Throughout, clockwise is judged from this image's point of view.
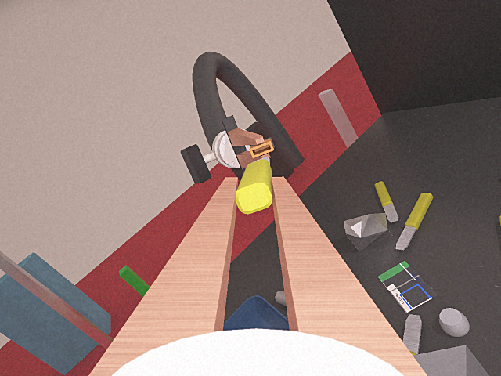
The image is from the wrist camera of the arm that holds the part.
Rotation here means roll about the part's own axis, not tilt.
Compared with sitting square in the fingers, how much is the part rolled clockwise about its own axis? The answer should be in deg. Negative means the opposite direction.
-21

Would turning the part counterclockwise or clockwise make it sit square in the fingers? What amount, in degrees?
Clockwise, 21°
